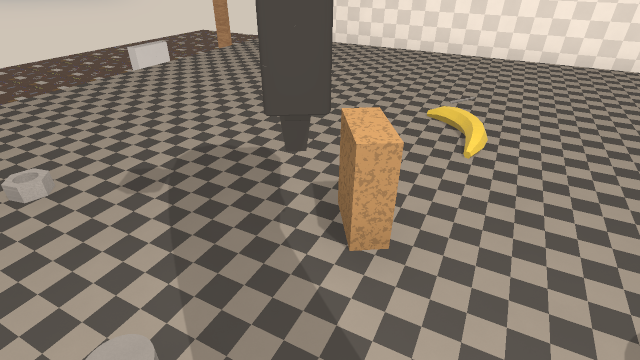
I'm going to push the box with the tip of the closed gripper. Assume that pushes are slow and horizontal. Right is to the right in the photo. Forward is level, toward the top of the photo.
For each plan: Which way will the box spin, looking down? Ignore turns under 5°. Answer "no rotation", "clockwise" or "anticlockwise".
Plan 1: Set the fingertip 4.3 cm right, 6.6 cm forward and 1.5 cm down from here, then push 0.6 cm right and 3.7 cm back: no rotation
